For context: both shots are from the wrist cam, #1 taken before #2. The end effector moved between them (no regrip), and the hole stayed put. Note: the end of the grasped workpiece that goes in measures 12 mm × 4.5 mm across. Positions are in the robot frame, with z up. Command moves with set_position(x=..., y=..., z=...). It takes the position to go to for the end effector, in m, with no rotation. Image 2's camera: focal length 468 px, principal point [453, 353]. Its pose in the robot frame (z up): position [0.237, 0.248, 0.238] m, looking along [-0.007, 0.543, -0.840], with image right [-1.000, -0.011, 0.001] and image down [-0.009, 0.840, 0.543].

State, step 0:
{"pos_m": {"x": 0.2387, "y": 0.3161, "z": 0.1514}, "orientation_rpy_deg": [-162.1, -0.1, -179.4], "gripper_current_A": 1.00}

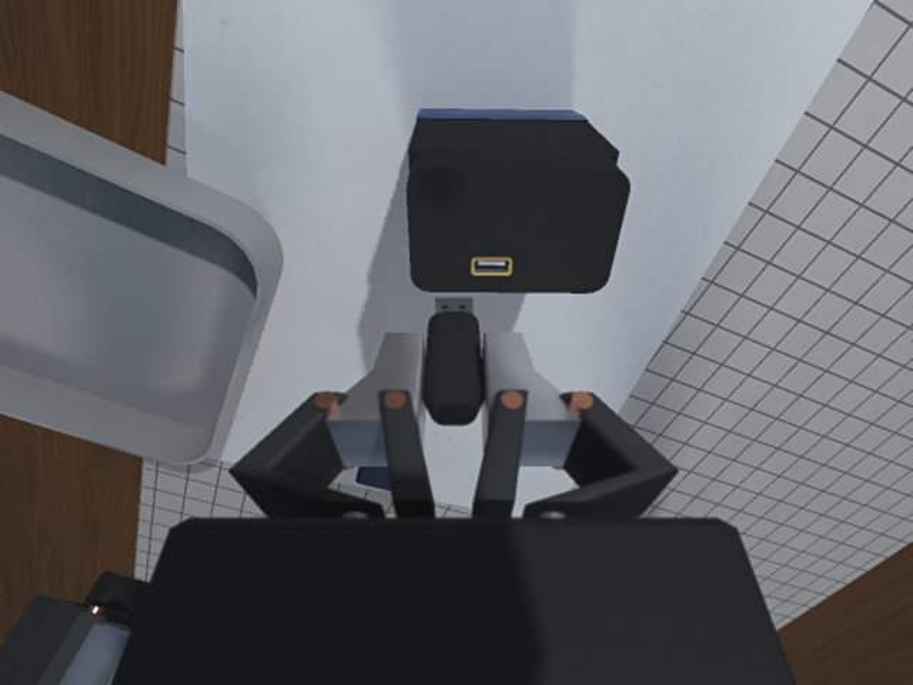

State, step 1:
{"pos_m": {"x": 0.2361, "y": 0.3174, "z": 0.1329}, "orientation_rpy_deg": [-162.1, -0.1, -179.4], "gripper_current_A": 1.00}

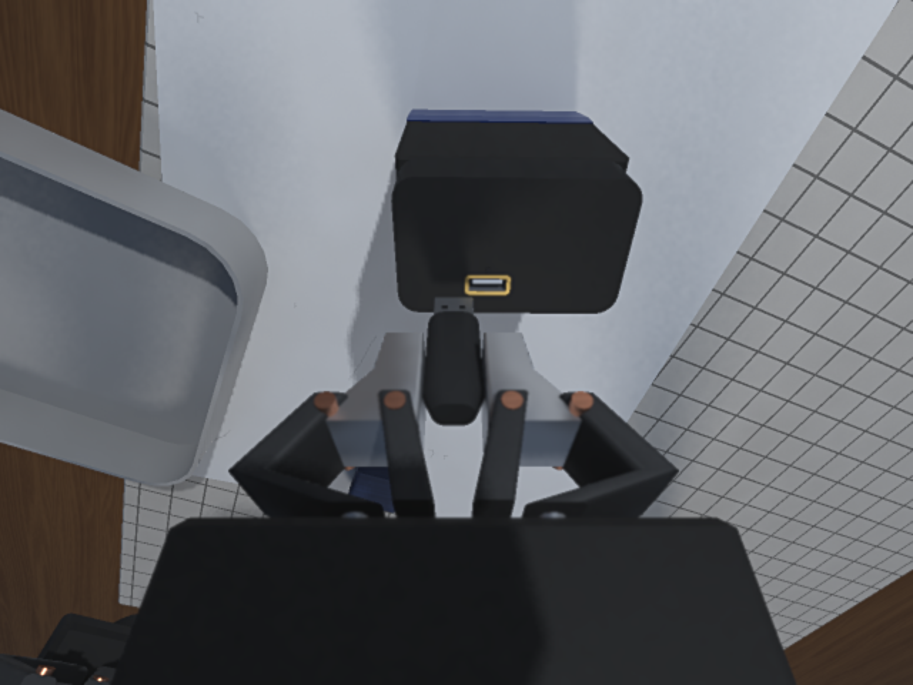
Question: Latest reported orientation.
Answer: [-162.1, -0.1, -179.4]
